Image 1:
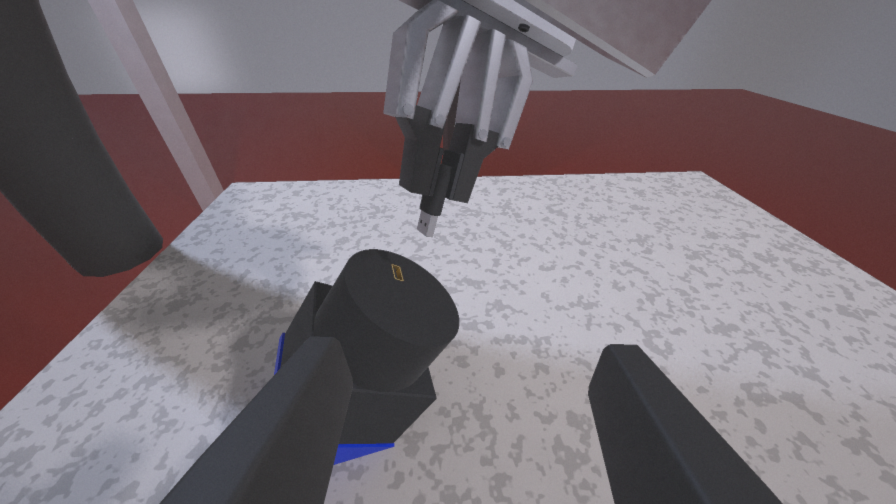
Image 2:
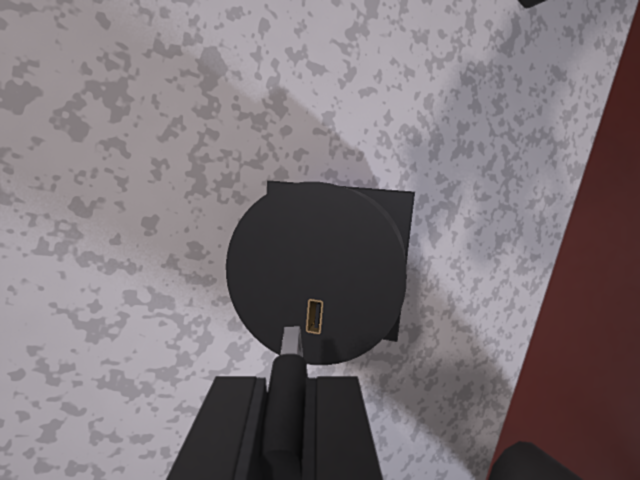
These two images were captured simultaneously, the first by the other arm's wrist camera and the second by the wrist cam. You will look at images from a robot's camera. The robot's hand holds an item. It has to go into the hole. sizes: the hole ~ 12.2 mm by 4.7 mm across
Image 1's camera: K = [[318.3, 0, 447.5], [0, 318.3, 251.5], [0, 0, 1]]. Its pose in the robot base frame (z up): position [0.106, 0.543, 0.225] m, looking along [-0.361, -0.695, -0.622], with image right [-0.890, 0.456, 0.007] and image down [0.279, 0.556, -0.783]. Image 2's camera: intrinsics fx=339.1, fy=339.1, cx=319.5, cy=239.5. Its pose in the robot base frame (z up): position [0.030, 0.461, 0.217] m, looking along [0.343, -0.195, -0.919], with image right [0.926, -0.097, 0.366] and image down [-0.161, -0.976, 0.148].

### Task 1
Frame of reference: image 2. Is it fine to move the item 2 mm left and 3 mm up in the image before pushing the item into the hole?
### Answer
No. That move goes the wrong way. Swing the item's tail end 13° left and 17° up in the image, pivoting on its tip. Turn it 7° clockwise, as seen from its tail end. Shift the item 2 mm left and 3 mm down in the image. Then push it straight in.
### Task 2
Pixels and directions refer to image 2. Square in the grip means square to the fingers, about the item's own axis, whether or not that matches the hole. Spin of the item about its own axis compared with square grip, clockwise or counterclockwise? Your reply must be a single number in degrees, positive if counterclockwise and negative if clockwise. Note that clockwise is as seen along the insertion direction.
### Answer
4
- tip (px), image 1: (424, 233)
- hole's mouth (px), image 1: (397, 272)
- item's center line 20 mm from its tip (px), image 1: (433, 197)
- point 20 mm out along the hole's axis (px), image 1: (415, 247)
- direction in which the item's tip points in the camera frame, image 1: [-0.25, 0.92, 0.29]
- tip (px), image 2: (294, 342)
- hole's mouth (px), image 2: (314, 316)
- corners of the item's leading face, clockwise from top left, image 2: (284, 326), (300, 325), (303, 358), (288, 359)
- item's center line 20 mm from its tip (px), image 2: (288, 397)
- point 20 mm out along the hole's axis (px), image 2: (299, 335)
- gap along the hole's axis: 32 mm
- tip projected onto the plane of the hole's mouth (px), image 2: (319, 310)
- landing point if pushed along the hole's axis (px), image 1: (395, 274)
